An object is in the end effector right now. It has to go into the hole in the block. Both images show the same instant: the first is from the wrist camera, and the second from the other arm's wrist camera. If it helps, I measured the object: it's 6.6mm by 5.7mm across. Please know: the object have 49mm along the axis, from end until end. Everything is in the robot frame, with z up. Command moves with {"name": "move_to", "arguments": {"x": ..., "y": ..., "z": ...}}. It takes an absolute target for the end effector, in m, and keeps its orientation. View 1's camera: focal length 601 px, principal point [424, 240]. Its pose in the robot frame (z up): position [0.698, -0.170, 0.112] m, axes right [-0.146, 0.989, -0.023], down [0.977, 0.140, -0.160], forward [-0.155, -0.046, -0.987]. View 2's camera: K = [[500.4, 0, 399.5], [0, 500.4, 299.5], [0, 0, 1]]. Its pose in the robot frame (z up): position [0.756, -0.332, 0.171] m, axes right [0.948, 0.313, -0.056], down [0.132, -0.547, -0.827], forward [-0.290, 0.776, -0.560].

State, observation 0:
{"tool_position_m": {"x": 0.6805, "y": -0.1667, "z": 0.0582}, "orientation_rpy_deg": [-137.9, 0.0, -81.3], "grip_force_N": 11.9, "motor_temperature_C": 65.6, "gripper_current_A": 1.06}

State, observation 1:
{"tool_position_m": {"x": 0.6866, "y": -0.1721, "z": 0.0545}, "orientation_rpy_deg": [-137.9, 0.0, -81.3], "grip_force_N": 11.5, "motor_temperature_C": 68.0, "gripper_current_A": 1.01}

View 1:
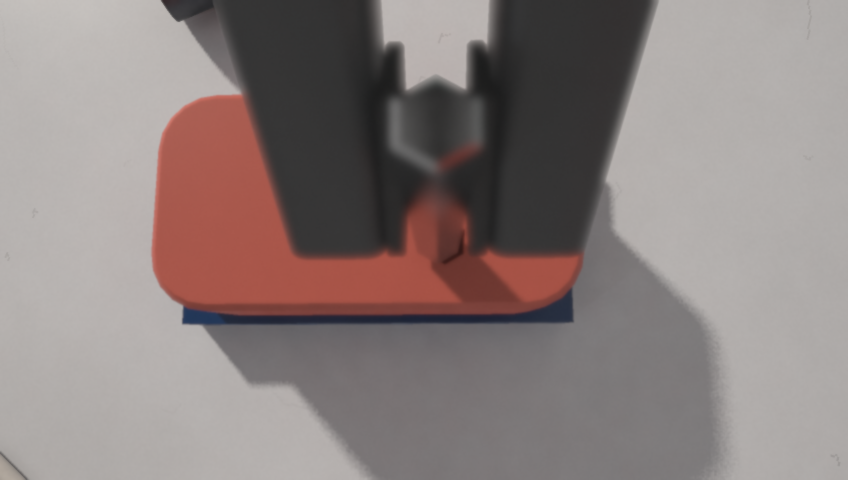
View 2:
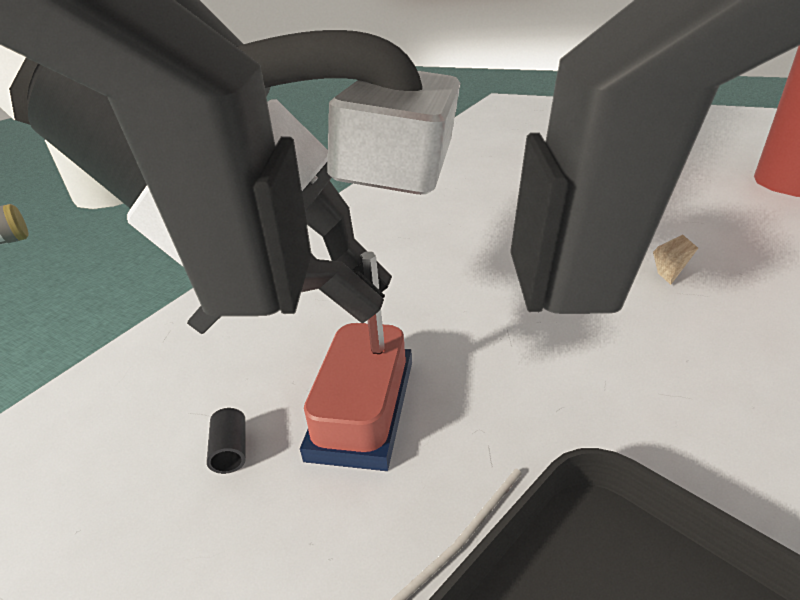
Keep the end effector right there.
{"name": "move_to", "arguments": {"x": 0.6866, "y": -0.1721, "z": 0.0545}}
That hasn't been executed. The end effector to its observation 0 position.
{"name": "move_to", "arguments": {"x": 0.6805, "y": -0.1667, "z": 0.0582}}
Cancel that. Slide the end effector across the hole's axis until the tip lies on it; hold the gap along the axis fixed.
{"name": "move_to", "arguments": {"x": 0.6862, "y": -0.1710, "z": 0.0545}}
